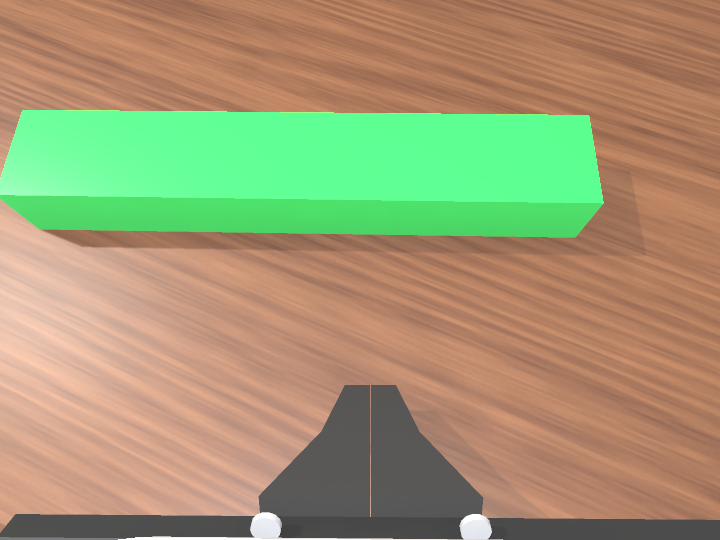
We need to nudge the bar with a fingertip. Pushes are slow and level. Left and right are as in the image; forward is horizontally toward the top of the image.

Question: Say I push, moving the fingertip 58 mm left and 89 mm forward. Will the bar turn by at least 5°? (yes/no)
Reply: yes
